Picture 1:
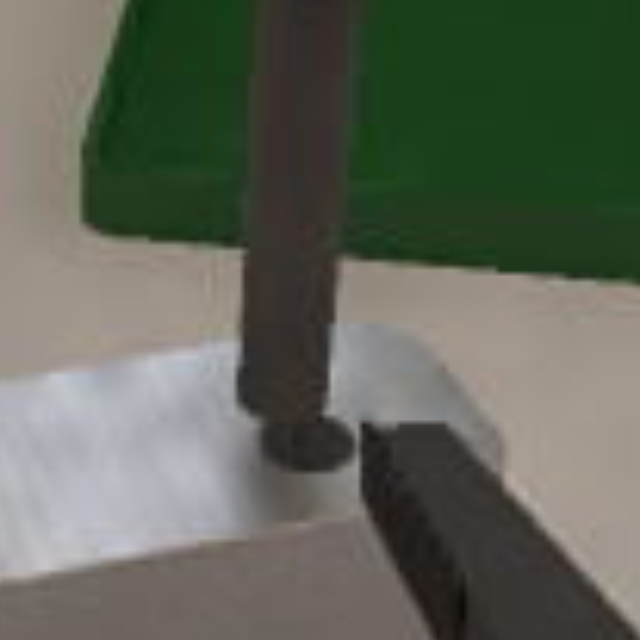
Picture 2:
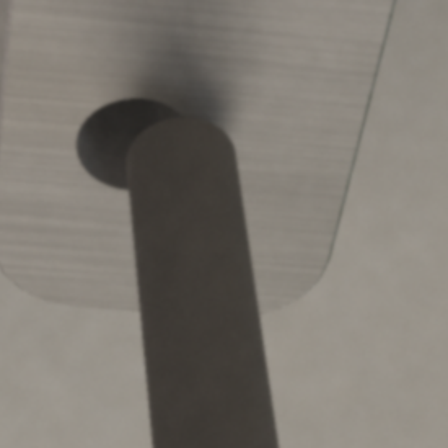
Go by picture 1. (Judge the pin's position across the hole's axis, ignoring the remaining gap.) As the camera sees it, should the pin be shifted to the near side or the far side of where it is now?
the near side

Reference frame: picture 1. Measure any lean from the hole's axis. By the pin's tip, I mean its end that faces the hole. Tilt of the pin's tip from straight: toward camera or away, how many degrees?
Toward, 2°

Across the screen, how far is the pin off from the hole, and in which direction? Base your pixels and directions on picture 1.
3 mm to the left

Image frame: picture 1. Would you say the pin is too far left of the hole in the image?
Yes

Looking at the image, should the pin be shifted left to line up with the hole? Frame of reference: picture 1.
No
